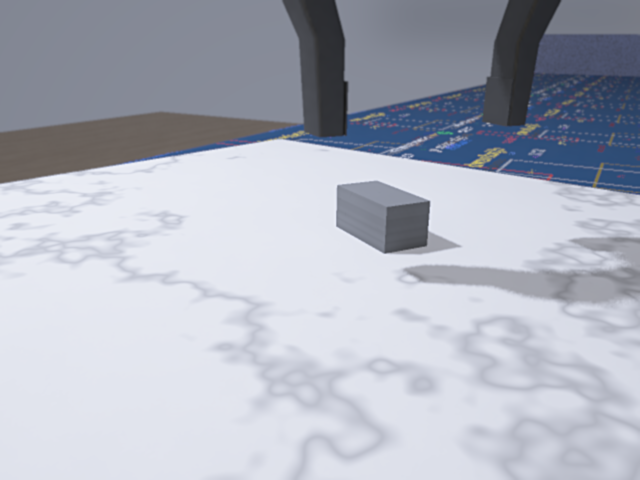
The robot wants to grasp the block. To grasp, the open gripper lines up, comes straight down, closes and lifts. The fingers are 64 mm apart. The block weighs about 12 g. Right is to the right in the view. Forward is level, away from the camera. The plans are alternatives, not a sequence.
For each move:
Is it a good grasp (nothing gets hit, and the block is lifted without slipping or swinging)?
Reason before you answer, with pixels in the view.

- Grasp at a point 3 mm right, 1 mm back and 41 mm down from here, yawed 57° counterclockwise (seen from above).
Open fingertips: [424, 274] and [420, 216]
Their height above the table: 6 mm
Way in: clear.
The fingers overlap it by 12 mm from their tips.
They meet a corner or a slope.
That's too steep for friction to hold.
Answer: No

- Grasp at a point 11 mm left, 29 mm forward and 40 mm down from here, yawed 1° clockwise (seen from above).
Open fingertips: [304, 222] and [439, 206]
Their height above the table: 8 mm
Way in: clear.
The fingers overlap it by 11 mm from their tips.
Width at the pads: 20 mm
Once gripped, the pads press on it head-on.
Weight: about 12 g
Center of mass: [380, 214], 6 mm horizontally from the middle of where it's gripped
The pads can hold that.
Answer: Yes
